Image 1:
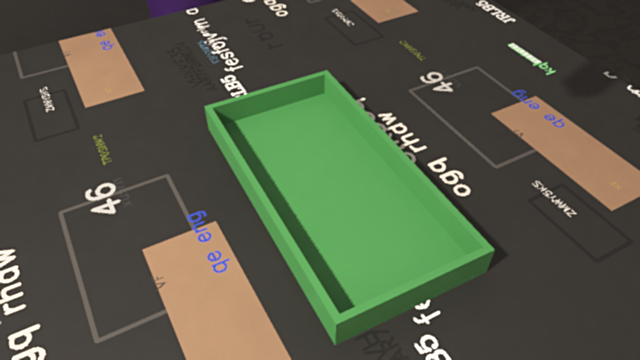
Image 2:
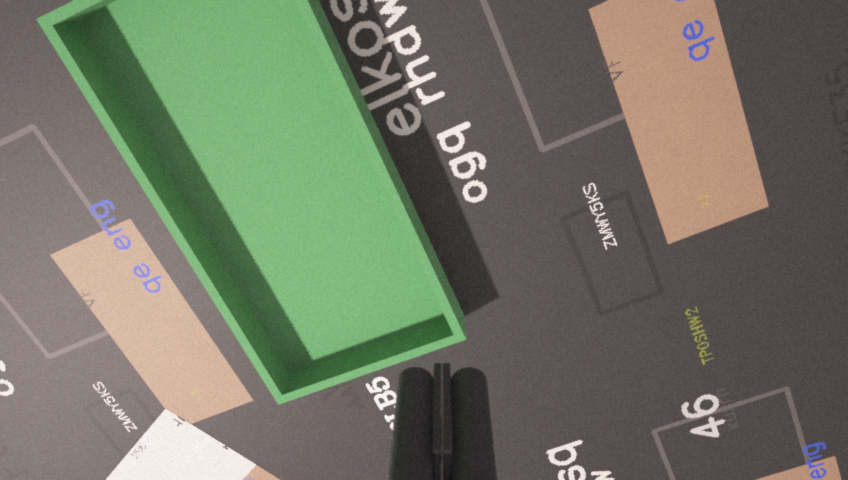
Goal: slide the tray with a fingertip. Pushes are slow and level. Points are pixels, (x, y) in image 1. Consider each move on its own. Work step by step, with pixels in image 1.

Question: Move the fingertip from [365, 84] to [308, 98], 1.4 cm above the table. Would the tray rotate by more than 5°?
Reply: Center of mass: [330, 185]
Looking along the push, its line passes 7.4 cm right of the center of mass.
Pushing on the right turns it counterclockwise.
Answer: Yes.

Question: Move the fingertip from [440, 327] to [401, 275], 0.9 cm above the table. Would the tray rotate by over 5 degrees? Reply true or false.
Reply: Center of mass: [330, 185]
The line of the push goes through the center of mass.
That leaves almost no lever to turn it.
Answer: false

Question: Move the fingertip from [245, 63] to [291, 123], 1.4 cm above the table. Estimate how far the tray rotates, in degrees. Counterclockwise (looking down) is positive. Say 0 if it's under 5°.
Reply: Center of mass: [330, 185]
The line of the push goes through the center of mass.
That leaves almost no lever to turn it.
Answer: 0

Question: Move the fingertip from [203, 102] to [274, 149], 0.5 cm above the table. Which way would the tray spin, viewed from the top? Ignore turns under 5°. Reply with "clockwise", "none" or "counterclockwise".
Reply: Center of mass: [330, 185]
The line of the push goes through the center of mass.
That leaves almost no lever to turn it.
Answer: none

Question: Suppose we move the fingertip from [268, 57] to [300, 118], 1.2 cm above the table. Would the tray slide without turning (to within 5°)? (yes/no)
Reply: Center of mass: [330, 185]
Looking along the push, its line passes 0.1 cm left of the center of mass.
That leaves almost no lever to turn it.
Answer: yes
